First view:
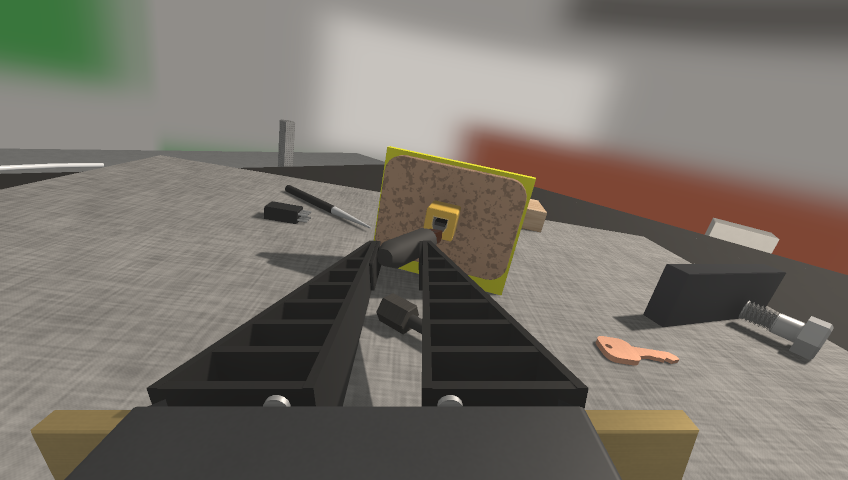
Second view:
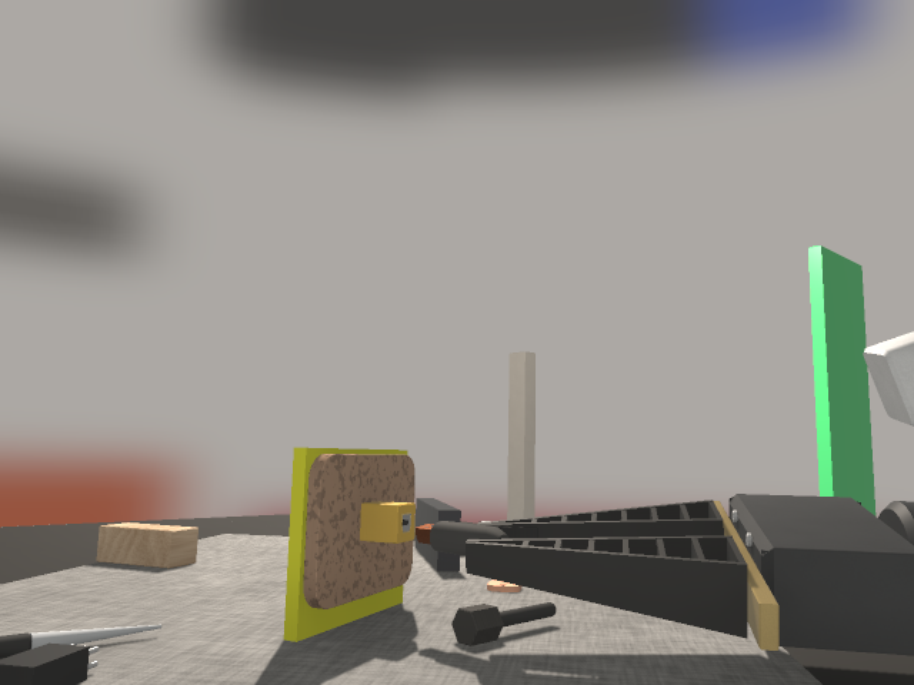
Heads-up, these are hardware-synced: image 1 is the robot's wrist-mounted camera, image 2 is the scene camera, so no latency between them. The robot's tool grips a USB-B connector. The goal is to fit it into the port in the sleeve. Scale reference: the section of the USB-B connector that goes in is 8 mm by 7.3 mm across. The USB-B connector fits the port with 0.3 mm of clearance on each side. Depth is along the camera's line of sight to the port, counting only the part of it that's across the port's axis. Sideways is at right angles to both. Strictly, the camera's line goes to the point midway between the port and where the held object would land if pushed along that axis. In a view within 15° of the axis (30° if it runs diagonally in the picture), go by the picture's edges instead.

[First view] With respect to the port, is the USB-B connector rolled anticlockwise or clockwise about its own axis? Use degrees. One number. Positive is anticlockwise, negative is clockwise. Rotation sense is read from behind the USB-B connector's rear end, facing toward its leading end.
11

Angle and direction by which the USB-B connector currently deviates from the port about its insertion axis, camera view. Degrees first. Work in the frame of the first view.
11° counterclockwise

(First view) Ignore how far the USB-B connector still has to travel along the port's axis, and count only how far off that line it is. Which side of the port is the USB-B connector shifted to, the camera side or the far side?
The far side, 4.1 mm.

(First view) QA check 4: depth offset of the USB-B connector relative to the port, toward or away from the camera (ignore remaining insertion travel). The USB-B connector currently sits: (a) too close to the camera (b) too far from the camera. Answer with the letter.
b
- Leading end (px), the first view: [436, 235]
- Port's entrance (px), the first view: [439, 224]
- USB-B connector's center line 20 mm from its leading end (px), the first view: [418, 243]
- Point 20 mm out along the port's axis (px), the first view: [433, 234]
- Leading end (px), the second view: [421, 533]
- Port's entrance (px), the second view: [406, 522]
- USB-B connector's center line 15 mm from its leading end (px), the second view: [444, 536]
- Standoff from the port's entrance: 8.1 mm
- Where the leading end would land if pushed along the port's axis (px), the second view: [406, 532]
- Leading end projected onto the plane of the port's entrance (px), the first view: [438, 231]

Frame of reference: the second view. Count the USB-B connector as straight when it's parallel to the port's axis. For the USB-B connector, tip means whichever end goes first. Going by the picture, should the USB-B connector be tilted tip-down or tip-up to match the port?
tip-down

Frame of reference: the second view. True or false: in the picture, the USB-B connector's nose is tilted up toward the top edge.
True

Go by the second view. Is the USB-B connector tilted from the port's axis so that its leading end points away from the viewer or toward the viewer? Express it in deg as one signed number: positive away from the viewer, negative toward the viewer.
19
